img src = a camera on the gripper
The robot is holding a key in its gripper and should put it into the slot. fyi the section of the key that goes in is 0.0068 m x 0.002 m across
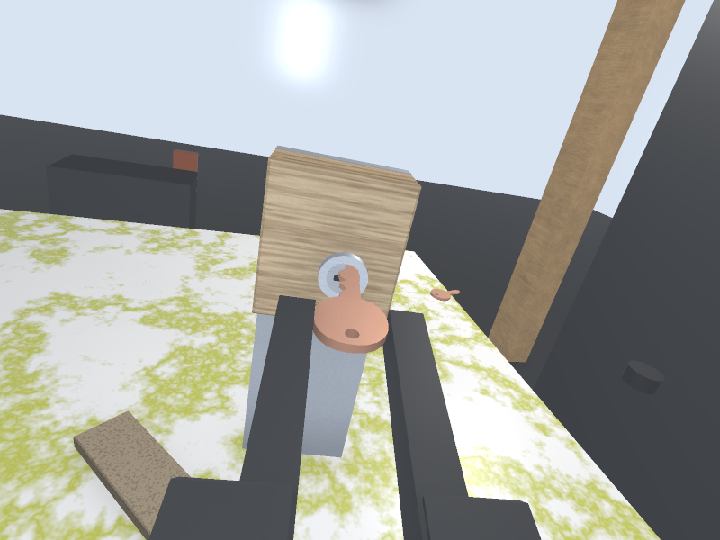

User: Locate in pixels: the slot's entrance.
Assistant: x=343, y=278
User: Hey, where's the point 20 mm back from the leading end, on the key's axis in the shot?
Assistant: x=349, y=300
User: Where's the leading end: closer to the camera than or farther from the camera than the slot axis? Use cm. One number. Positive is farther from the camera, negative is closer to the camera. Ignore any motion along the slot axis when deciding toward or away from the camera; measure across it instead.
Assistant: -0.87
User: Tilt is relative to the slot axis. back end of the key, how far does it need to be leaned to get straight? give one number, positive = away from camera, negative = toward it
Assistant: -7°
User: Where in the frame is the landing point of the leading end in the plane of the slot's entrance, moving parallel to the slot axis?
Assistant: x=347, y=257
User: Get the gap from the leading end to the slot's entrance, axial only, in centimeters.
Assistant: 0.89
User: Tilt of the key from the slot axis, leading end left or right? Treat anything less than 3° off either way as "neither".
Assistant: neither
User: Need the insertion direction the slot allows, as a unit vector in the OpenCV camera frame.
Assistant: [-0.06, -0.42, 0.91]
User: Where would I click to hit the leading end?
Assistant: x=348, y=267
